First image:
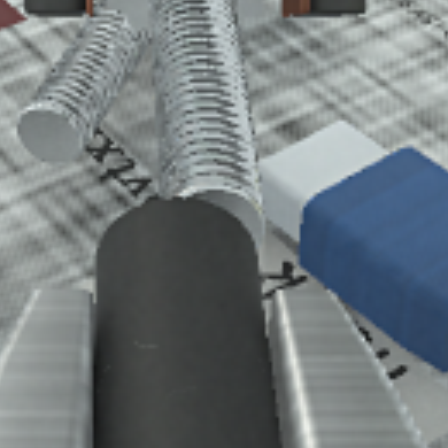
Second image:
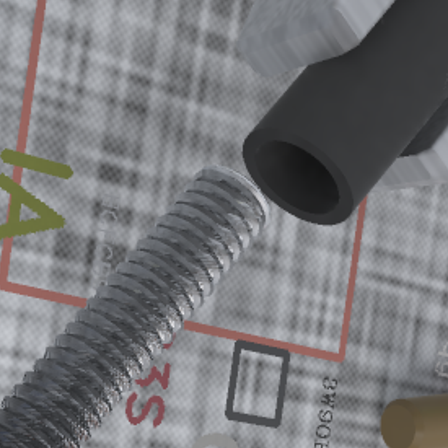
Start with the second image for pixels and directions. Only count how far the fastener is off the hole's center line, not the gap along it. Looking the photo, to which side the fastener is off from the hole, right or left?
Left
